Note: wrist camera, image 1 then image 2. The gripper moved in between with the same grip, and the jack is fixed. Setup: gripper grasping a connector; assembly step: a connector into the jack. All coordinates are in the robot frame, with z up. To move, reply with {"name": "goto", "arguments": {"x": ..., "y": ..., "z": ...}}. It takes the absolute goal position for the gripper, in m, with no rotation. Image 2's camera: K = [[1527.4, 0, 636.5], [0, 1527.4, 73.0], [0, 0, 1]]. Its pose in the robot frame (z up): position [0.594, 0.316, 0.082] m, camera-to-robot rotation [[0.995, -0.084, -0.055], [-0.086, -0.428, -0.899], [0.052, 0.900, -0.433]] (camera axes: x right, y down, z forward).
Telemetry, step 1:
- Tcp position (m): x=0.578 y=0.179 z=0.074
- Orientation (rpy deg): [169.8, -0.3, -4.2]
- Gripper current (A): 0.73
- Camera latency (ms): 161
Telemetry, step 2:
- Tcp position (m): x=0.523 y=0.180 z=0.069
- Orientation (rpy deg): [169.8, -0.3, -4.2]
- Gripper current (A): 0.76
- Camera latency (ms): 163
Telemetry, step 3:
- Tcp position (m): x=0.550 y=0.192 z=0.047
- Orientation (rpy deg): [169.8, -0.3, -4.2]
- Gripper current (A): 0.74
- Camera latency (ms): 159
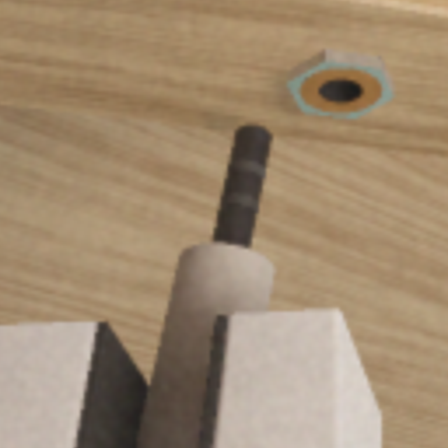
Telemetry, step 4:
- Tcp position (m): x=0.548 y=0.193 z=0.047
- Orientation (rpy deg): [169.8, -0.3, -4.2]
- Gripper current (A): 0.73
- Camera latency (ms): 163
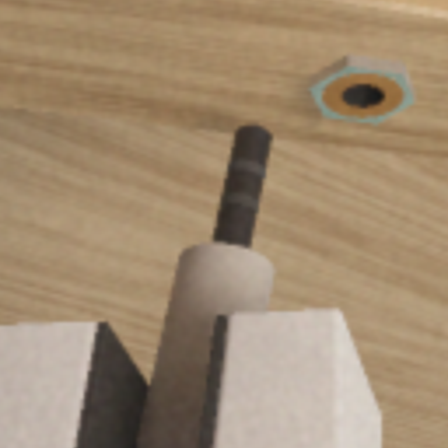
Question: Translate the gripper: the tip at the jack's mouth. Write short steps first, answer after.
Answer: Now at x=0.548 y=0.193 z=0.047
Move by x=0.010 y=0.000 z=-0.003
x: 0.548 + 0.010 = 0.558
y: 0.193 + 0.000 = 0.193
z: 0.047 - 0.003 = 0.044
So: {"name": "goto", "arguments": {"x": 0.558, "y": 0.193, "z": 0.044}}
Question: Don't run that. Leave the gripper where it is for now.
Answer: {"name": "goto", "arguments": {"x": 0.548, "y": 0.193, "z": 0.047}}
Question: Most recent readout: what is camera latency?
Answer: 163 ms
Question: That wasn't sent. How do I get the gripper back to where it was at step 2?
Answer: {"name": "goto", "arguments": {"x": 0.523, "y": 0.180, "z": 0.069}}
